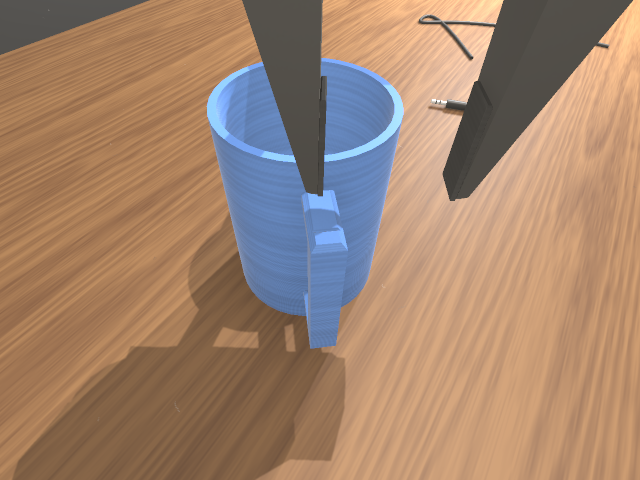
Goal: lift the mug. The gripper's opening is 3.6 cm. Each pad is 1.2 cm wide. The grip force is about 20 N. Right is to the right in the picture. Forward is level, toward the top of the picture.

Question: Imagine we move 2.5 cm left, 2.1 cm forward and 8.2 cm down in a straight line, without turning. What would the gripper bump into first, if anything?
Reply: The mug
